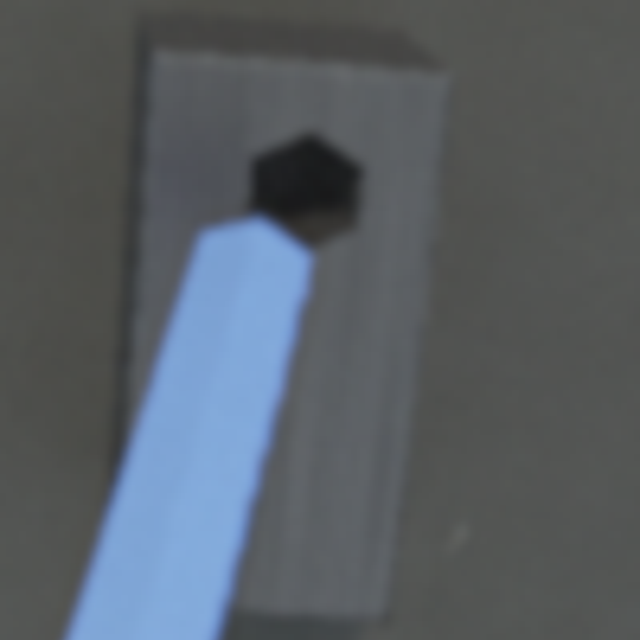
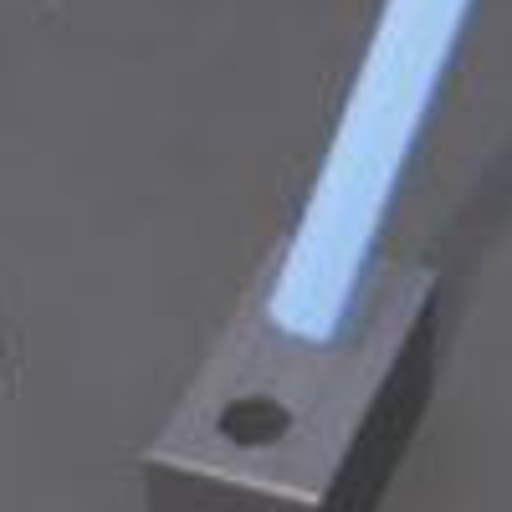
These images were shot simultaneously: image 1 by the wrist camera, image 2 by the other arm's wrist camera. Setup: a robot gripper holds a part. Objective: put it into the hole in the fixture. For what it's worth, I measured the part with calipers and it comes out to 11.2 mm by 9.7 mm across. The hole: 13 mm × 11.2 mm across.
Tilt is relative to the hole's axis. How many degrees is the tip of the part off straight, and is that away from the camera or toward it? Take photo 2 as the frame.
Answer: 16°, toward the camera

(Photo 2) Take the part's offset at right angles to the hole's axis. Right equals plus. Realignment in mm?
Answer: -7.6 mm

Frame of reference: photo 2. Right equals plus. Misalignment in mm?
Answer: 7.6 mm

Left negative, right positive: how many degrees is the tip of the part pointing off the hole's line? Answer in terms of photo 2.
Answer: -20°

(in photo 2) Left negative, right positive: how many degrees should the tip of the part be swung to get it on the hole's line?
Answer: 20°

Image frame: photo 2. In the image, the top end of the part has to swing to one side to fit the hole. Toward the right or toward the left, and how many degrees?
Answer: Toward the left, 20°
